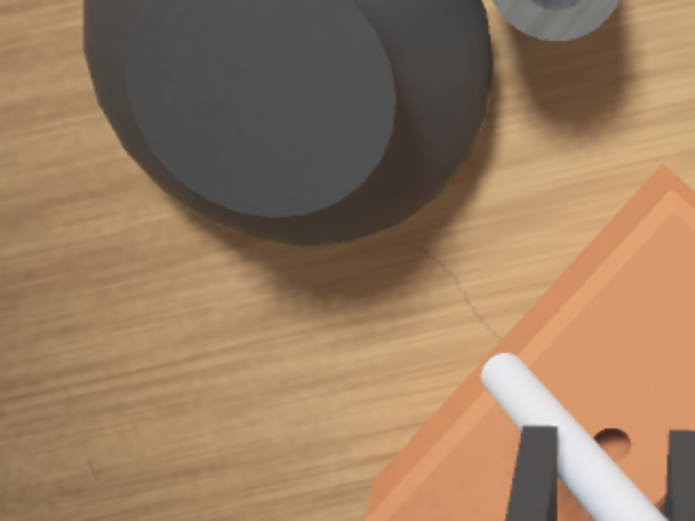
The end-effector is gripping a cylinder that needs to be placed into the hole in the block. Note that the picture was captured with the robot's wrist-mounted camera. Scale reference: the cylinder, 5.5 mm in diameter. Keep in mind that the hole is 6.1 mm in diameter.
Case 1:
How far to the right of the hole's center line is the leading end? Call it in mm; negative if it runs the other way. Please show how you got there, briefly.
Leading end at (502, 374), hole at (611, 445)
Gap along the axis ≈ 28.3 mm
Pushed straight in, it lands at (507, 287)
Its miss has a component of 96.4 px to the left
Scale that way ≈ 6.85 px/mm
Offset = 96.4 / 6.85 = 14.1 mm
So: -14.1
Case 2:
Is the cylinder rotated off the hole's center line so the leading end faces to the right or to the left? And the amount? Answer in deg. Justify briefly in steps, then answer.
Leading end at (502, 374)
30 mm back along its center line: (603, 490)
If it were straight, that would be at (496, 505)
The difference has a component of 108.0 px to the right
At about 10.01 px/mm, that's 108.0 / 10.01 = 10.8 mm
Its rear end leans asin(10.8 / 30) = 21° that way, so its leading end points to the left
So: 21 deg left
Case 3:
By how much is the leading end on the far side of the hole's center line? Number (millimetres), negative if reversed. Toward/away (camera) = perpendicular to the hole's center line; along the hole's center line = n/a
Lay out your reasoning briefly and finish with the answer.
Leading end at (502, 374), hole at (611, 445)
Gap along the axis ≈ 28.3 mm
Pushed straight in, it lands at (507, 287)
Its miss has a component of 162.7 px nearer to the camera
Scale that way ≈ 6.17 px/mm
Offset = 162.7 / 6.17 = 26.4 mm
So: -26.4
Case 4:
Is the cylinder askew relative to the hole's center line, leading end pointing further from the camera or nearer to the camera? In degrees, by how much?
0 deg
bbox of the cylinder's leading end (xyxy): [481, 353, 523, 394]
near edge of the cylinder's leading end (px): (501, 353)
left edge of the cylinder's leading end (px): (481, 378)
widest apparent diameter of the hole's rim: 40 px
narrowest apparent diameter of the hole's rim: 35 px
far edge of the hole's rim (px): (611, 462)
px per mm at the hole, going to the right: 6.6
